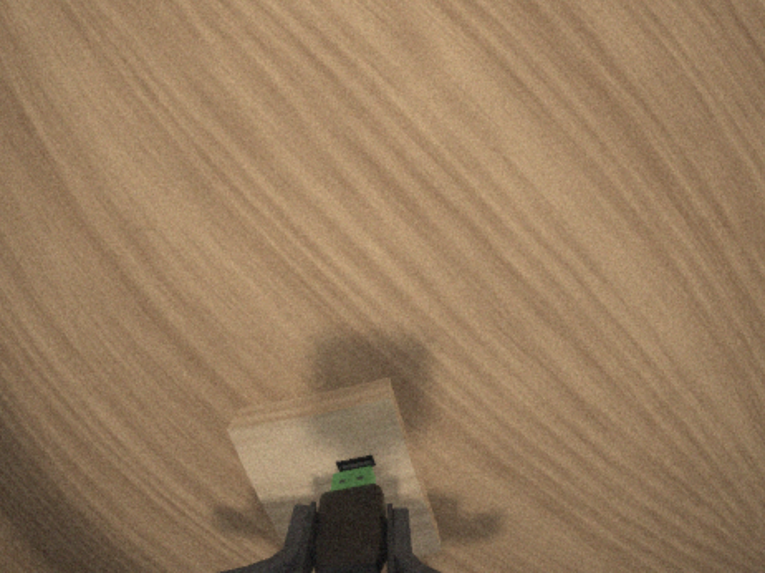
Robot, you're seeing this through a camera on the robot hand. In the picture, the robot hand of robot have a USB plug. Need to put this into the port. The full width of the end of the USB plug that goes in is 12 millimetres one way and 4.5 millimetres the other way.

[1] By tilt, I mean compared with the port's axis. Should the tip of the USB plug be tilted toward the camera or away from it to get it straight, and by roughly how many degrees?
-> Toward the camera, 2°
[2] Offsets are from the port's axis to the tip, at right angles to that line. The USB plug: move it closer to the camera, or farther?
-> Farther
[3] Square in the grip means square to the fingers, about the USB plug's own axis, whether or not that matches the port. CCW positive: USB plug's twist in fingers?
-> +15°
